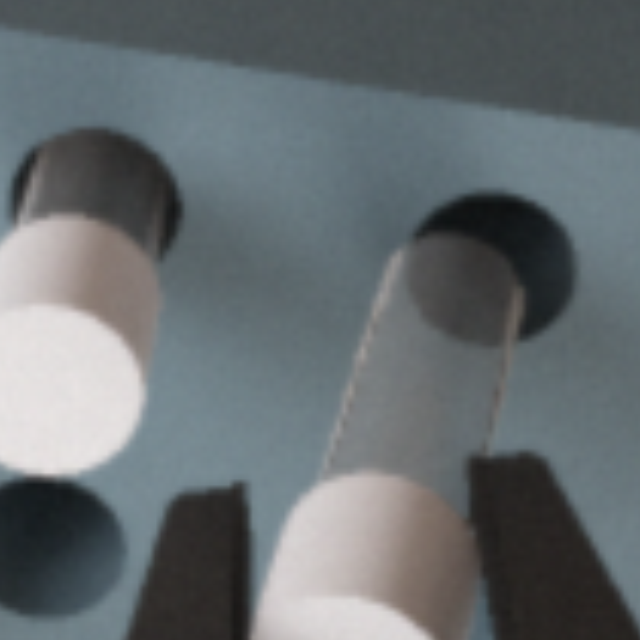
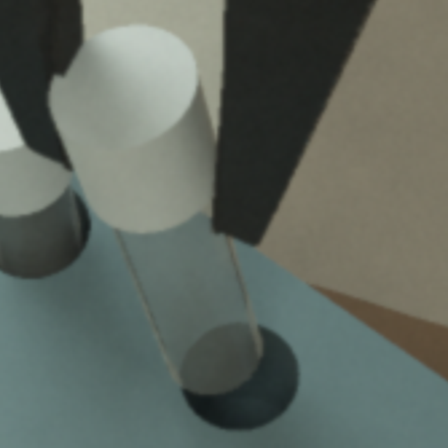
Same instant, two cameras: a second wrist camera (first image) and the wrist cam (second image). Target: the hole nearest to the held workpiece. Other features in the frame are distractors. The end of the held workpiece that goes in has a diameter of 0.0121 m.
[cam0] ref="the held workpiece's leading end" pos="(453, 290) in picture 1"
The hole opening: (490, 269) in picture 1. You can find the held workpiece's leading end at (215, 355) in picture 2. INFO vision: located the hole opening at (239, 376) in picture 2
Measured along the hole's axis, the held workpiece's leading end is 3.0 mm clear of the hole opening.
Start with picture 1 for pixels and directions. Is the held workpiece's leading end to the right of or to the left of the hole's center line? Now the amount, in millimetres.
3.3 mm left
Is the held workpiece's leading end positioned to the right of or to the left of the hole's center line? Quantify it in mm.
3.3 mm left
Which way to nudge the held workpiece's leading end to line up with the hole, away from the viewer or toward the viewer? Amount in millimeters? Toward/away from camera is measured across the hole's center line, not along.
0.1 mm toward
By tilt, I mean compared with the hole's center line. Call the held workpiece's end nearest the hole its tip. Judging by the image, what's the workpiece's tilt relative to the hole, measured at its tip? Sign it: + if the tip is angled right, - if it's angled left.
9°
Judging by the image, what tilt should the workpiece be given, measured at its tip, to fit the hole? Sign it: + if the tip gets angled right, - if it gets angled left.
-9°
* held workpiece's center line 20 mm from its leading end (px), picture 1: (417, 426)
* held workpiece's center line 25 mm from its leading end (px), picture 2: (175, 238)
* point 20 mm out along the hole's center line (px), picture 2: (235, 297)
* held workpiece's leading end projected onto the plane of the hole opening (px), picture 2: (216, 366)
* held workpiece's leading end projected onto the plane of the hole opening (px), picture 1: (453, 272)
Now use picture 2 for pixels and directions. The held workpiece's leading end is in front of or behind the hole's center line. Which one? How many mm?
1.6 mm behind
